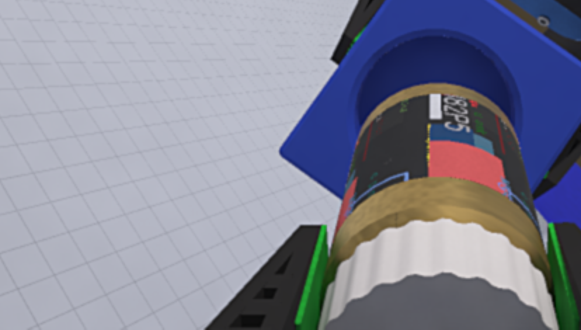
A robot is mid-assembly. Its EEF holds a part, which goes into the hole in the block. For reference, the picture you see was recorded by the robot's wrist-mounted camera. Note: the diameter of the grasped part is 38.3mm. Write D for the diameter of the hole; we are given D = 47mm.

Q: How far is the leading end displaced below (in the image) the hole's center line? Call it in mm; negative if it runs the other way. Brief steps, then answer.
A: Leading end at [437, 155], hole at [435, 116]
Gap along the axis ≈ 35.3 mm
Pushed straight in, it lands at [436, 133]
Its miss has a component of 17.1 px toward the bottom of the picture
Scale that way ≈ 3.51 px/mm
Offset = 17.1 / 3.51 = 4.9 mm
So: 4.9

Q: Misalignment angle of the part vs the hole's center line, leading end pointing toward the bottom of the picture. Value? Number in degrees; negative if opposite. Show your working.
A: Leading end at [437, 155]
50 mm back along its center line: [438, 312]
If it were straight, that would be at [440, 212]
The difference has a component of 106.1 px toward the bottom of the picture
At about 6.44 px/mm, that's 106.1 / 6.44 = 16.5 mm
Its tail end leans asin(16.5 / 50) = 19° that way, so its leading end points toward the top of the picture
So: -19

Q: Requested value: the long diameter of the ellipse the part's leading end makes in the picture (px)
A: 146 px

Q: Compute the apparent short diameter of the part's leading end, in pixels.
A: 130 px

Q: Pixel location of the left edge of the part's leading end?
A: [364, 155]

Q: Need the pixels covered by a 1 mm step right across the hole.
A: 3.5
